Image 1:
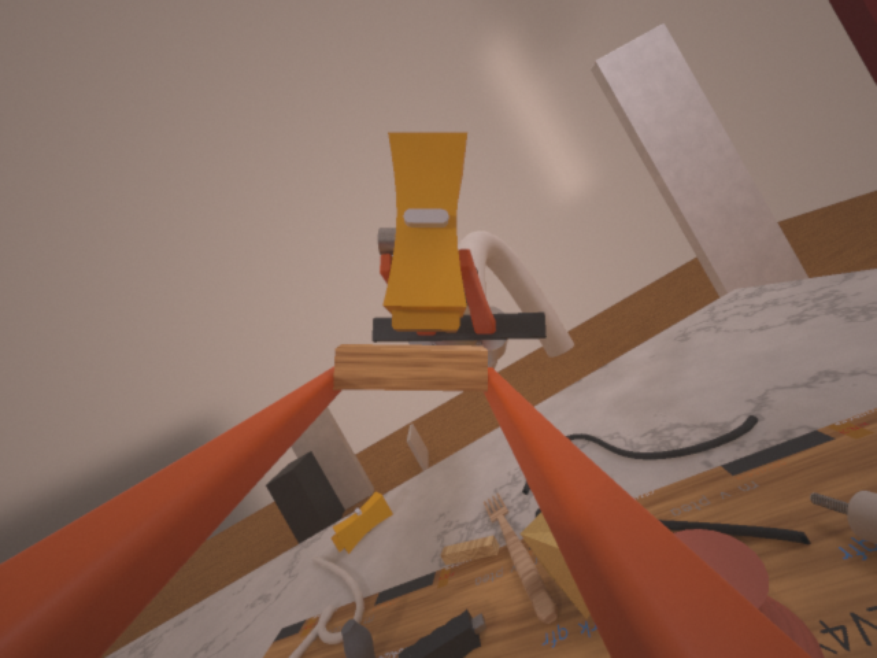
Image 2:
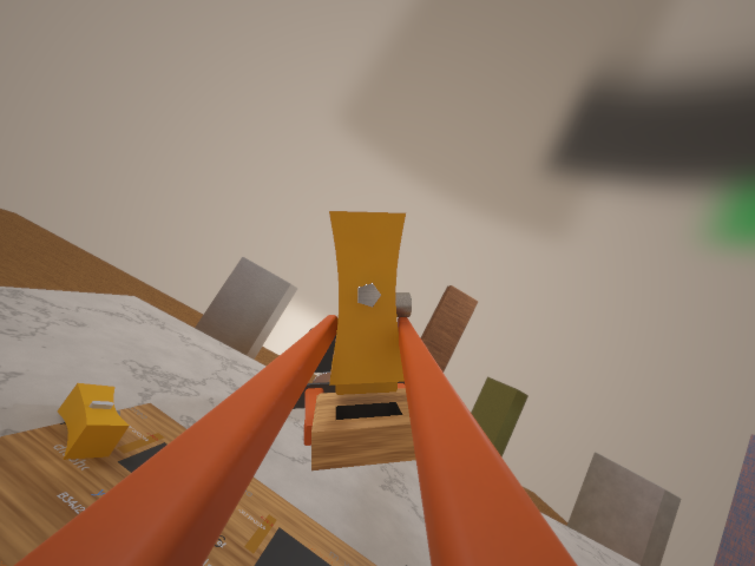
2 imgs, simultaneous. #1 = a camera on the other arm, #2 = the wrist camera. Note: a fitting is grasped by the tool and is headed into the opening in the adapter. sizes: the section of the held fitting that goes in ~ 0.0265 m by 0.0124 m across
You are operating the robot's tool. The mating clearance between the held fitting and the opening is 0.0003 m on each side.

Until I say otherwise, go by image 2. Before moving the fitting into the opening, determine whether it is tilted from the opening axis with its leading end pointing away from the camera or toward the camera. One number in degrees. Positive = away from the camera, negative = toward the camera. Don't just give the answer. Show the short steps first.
If it were straight, the fitting would be seen about 70° from end-on
It's seen about 70° from end-on
Its tail end leans 70 - 70 = 0°
=> 0
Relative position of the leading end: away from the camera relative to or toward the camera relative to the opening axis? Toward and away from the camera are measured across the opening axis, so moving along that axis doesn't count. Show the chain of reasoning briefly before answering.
Image 2: leading end at [365, 388], opening at [367, 410]
Image 1: leading end at [426, 330], opening at [426, 347]
Let g be the gap along the axis, d the offset away from image 2's camera, and s the offset to the right in image 2
s ≈ -0.9 mm
In image 2 it looks 8.9 mm out along the axis: 0.92 g + 0.4 d = 8.9
In image 1 it looks 7.0 mm out along the axis: 1.0 g + 0.04 d - 0.01 s = 7.0
Solving: g = 6.7 mm, d = 6.8 mm
=> Away
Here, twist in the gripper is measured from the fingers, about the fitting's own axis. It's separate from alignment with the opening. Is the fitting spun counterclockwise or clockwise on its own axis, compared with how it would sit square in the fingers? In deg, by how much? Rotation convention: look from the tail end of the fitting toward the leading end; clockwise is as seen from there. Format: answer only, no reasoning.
Counterclockwise, 9°
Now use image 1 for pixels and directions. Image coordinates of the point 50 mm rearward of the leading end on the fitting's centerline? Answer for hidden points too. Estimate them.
[428, 212]
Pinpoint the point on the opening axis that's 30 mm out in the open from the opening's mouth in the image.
[427, 278]
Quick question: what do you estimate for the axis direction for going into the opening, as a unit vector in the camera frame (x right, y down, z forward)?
[-0.01, 1.00, -0.10]
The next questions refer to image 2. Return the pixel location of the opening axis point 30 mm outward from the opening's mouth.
[367, 339]
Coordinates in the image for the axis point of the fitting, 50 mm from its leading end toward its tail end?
[365, 276]
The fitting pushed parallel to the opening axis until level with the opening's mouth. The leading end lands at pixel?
[365, 403]
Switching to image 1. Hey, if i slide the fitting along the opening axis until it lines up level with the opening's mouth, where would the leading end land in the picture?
[425, 347]
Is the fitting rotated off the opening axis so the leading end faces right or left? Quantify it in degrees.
0°
